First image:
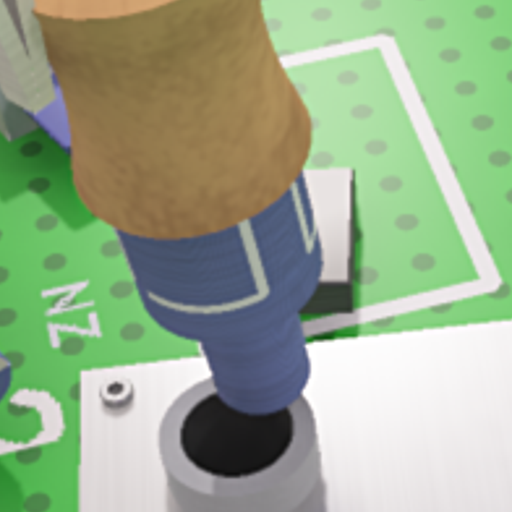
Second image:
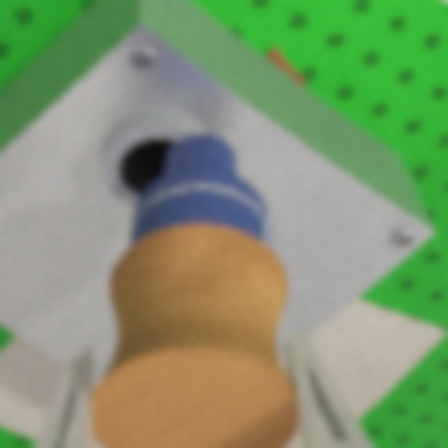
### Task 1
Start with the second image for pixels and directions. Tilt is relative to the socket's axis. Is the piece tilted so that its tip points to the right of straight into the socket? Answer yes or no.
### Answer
yes
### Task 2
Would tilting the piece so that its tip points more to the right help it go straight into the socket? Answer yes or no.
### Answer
no
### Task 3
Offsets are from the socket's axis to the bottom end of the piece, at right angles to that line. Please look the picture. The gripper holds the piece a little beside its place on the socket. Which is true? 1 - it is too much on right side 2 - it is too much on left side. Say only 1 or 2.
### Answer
1
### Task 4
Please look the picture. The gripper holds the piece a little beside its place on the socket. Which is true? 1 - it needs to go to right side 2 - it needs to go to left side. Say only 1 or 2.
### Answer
2
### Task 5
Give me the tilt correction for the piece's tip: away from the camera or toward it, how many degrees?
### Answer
Toward the camera, 2°
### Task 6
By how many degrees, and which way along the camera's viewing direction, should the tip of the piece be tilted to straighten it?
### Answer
2° toward the camera
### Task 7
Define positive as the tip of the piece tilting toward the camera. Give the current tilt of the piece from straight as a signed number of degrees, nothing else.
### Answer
-2
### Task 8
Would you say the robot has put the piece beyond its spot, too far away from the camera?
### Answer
No
